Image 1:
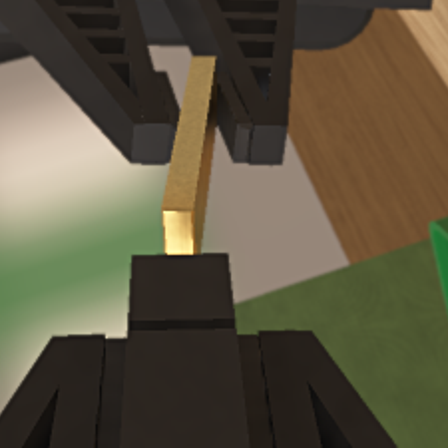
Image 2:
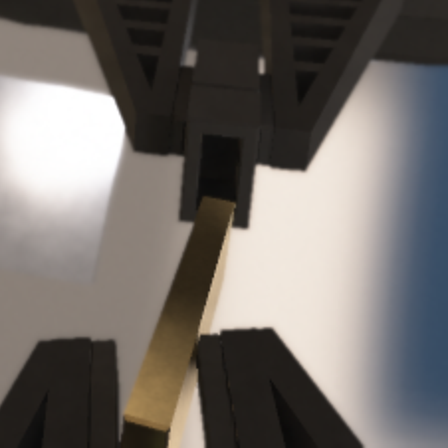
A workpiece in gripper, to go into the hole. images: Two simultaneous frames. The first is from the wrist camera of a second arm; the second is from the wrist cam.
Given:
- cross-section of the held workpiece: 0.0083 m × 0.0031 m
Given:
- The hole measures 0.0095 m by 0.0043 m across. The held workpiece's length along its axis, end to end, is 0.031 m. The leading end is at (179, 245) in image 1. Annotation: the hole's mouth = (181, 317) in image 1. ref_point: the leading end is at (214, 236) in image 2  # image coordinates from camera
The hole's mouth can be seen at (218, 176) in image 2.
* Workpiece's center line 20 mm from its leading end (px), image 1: (197, 132)
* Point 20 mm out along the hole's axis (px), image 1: (178, 190)
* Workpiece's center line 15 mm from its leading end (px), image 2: (186, 327)
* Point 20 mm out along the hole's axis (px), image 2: (210, 293)
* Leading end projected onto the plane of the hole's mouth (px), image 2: (218, 179)
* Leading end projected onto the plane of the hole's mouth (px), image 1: (181, 321)

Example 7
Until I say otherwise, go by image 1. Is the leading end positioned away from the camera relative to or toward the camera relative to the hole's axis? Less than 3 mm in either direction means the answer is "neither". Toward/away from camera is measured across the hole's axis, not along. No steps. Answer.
neither

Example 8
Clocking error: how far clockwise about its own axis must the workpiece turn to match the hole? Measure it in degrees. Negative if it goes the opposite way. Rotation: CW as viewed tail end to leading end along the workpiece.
-2

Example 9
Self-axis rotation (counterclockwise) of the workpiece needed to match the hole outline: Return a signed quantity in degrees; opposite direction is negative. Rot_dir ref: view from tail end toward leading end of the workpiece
+2

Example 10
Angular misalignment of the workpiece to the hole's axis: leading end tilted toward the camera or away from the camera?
Away

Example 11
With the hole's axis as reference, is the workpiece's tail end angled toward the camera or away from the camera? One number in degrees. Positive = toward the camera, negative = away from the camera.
+4

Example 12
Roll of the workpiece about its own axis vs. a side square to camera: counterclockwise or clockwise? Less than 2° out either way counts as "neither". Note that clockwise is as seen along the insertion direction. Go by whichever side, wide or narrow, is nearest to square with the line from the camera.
Clockwise

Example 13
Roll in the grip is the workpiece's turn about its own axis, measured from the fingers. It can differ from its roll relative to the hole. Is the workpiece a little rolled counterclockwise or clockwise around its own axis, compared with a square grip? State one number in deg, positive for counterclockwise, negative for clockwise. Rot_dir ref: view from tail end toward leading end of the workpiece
-9

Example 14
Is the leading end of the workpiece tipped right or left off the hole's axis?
Left

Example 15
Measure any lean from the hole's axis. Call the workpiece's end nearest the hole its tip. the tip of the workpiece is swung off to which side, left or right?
left
